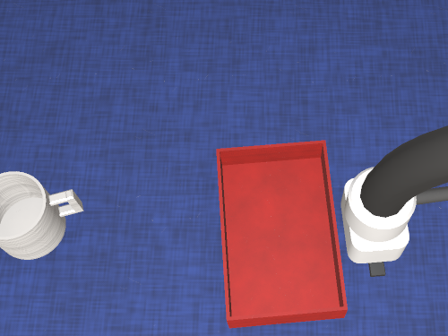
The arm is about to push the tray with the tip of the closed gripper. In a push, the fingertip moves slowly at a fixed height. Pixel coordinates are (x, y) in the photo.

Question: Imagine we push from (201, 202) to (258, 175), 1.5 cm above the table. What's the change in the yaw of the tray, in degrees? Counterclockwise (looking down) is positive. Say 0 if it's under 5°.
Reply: -21
